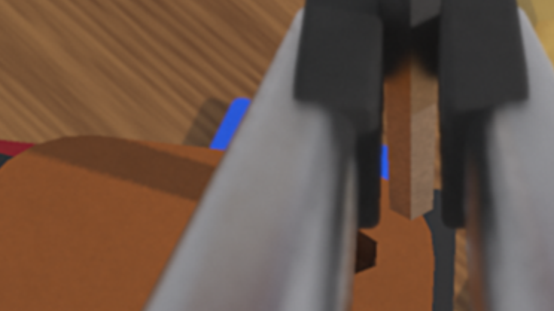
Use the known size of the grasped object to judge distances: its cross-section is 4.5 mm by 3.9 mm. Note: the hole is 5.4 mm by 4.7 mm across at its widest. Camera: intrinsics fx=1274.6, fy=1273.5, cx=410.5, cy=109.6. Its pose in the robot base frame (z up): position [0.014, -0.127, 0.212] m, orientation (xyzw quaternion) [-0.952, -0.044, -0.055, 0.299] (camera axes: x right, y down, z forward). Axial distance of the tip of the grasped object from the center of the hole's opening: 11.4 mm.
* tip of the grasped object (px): (411, 198)
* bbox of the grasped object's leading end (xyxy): [389, 177, 432, 220]
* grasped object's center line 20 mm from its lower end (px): (411, 95)
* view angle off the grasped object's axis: 23°
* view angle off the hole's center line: 29°
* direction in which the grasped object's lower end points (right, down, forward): [0.00, 0.46, 0.89]
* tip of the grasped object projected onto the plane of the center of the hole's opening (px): (395, 257)
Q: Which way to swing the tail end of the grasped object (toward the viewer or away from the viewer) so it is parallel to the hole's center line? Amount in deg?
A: 9° away
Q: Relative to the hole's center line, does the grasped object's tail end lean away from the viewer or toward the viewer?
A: toward
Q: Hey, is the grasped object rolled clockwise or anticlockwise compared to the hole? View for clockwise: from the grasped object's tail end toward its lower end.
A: anticlockwise
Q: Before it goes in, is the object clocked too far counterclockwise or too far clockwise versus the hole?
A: counterclockwise
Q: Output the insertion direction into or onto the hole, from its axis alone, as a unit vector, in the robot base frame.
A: [0.00, 0.00, -1.00]
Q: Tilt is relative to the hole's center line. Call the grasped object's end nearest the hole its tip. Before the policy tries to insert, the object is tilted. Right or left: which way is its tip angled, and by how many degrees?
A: Right, 6 degrees
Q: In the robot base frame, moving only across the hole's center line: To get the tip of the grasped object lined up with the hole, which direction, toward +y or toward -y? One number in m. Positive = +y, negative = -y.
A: 0.0002
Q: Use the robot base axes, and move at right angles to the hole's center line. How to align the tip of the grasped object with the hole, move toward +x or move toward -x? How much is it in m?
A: 0.0042 m -x
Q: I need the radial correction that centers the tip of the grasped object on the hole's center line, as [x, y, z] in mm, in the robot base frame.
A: [-4.2, 0.2, 0.0]
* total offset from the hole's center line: 0.0042 m
